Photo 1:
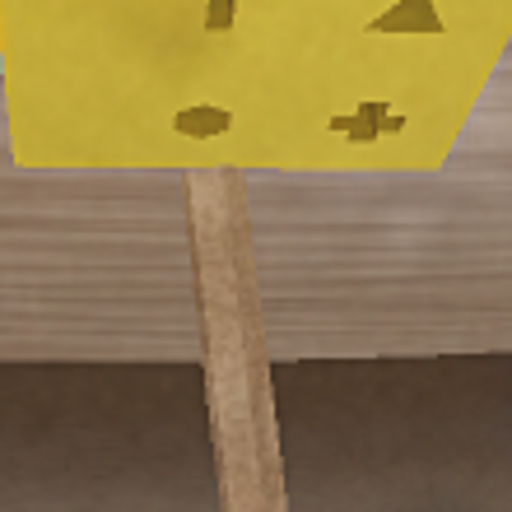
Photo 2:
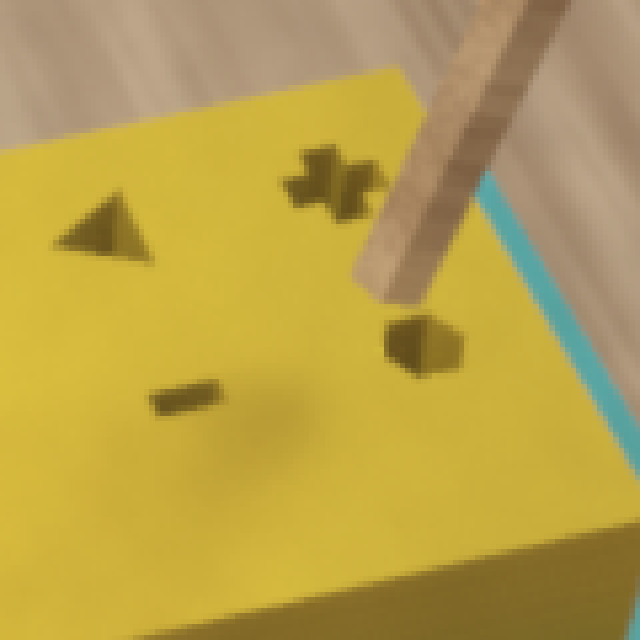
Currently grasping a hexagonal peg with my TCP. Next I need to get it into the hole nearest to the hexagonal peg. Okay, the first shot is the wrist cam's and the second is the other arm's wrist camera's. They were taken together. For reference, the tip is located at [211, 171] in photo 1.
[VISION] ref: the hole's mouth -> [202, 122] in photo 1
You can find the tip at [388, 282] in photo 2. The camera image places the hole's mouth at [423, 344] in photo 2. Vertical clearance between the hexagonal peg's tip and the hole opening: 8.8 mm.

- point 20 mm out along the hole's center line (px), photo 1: [210, 282]
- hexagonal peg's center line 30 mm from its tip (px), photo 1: [246, 450]
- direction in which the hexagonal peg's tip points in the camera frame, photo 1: [-0.12, -0.97, 0.22]
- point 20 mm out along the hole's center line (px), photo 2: [453, 179]
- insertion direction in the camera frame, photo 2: [0.04, 0.68, 0.73]
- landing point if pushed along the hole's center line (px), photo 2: [376, 352]
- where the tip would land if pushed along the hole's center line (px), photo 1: [208, 102]
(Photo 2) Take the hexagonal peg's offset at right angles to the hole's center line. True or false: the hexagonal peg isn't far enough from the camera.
True
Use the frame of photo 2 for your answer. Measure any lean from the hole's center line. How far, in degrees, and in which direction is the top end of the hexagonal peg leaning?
14° to the right
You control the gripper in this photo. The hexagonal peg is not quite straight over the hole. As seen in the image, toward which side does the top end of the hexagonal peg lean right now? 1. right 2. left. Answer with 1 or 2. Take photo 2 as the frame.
1
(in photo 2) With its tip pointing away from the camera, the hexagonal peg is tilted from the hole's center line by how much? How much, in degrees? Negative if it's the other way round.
-16
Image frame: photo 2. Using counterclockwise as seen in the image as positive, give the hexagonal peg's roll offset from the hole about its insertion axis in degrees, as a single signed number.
-8
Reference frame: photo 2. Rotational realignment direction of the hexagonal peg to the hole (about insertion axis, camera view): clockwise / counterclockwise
counterclockwise
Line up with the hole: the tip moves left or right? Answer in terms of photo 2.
right
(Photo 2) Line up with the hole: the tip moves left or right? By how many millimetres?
right, 3.7 mm
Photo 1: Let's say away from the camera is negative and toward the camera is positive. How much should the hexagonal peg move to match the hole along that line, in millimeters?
-4.0 mm
